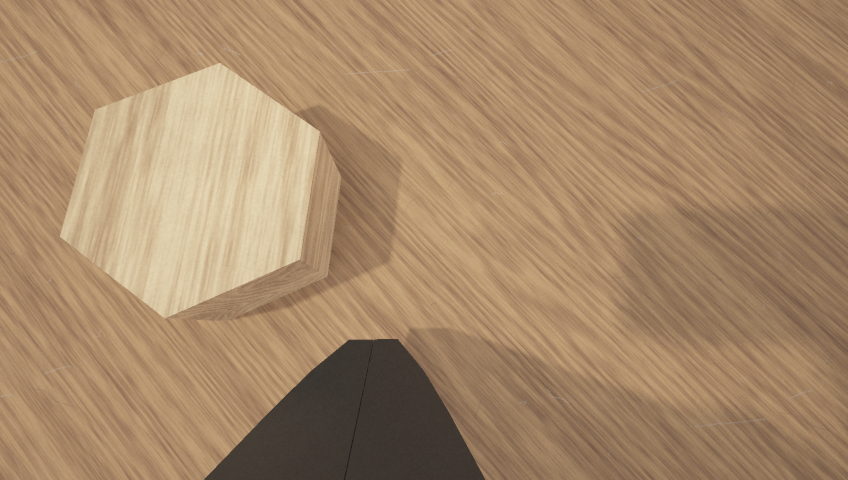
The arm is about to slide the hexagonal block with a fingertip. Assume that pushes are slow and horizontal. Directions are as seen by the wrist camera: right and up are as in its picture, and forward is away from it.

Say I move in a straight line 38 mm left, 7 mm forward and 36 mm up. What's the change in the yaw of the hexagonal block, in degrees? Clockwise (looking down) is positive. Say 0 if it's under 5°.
0
